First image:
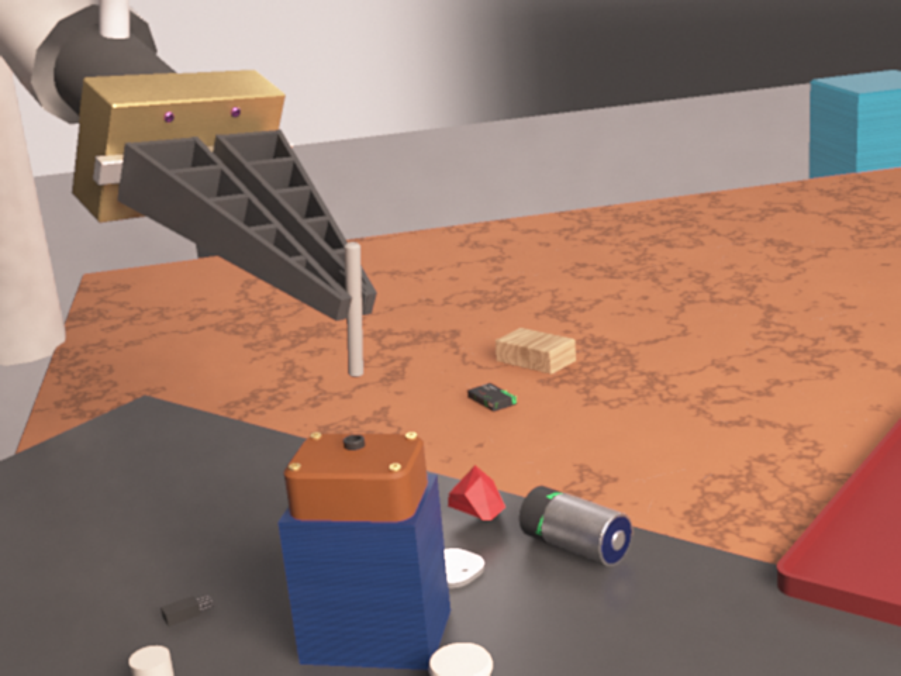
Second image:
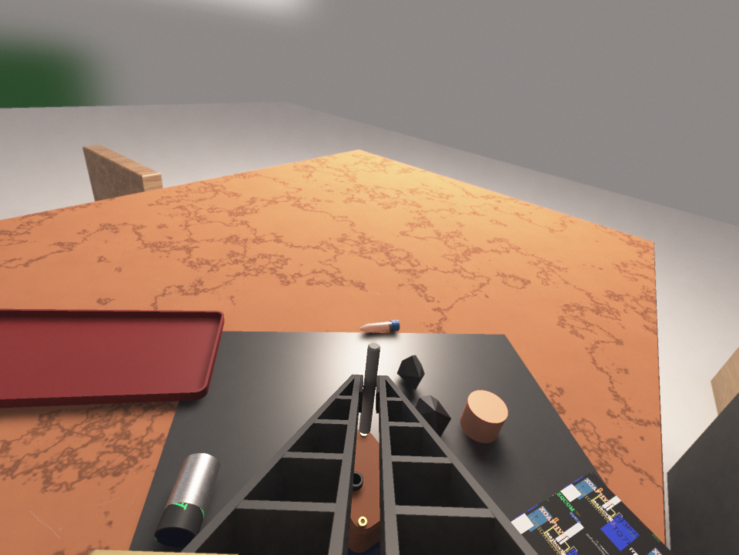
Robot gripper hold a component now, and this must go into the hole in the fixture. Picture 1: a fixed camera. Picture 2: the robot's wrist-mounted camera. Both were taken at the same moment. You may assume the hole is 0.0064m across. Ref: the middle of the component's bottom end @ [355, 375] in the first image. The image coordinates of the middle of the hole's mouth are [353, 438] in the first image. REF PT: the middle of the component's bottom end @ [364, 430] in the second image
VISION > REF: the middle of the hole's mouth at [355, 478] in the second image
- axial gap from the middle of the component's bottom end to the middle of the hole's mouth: 30.9 mm
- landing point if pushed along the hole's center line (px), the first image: [364, 443]
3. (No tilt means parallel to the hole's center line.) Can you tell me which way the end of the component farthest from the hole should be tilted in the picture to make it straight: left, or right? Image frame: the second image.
Right
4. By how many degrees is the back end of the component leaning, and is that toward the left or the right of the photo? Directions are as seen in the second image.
4°, toward the left.
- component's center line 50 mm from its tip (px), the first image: [352, 257]
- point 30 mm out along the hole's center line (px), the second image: [362, 444]
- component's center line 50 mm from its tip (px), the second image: [373, 355]
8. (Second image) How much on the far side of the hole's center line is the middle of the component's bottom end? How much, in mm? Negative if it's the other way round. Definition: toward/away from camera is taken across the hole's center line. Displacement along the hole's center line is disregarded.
7.9
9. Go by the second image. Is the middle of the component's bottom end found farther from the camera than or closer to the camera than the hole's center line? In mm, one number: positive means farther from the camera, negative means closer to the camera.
7.9
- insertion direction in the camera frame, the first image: [0.09, 0.93, 0.34]
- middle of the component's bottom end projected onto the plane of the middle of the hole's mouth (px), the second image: [357, 465]
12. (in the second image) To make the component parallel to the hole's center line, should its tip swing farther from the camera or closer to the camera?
farther
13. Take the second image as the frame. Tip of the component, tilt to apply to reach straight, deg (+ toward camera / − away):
-4°
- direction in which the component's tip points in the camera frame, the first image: [-0.01, 0.93, 0.36]
